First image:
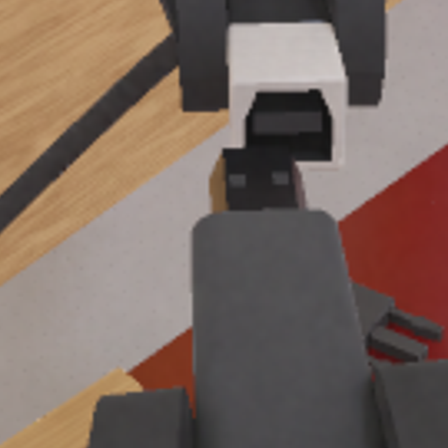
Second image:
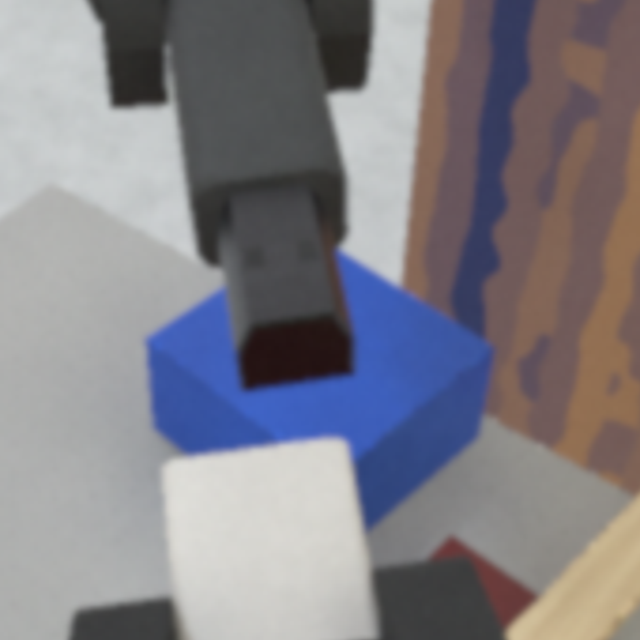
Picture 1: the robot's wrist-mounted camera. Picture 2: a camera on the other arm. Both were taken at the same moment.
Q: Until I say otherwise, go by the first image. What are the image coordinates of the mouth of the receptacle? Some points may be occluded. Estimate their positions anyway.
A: (288, 126)
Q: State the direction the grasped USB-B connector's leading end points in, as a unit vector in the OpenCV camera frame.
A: [-0.08, -0.50, 0.86]
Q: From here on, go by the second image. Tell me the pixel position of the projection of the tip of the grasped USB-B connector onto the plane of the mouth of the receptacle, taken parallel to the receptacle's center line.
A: (317, 482)
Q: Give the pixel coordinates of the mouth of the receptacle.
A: (259, 489)
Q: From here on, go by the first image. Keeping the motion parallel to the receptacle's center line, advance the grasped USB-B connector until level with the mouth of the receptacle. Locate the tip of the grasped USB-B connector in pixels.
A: (250, 128)
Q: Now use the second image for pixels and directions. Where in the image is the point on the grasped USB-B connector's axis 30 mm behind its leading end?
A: (240, 57)
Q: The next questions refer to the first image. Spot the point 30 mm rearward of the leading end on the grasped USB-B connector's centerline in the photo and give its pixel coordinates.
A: (282, 417)
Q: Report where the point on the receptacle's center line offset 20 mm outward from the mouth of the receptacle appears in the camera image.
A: (306, 244)
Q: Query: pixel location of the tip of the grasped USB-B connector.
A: (255, 181)
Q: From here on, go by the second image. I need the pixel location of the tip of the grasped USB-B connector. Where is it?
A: (296, 354)
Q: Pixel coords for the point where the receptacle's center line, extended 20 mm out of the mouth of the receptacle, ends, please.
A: (226, 247)
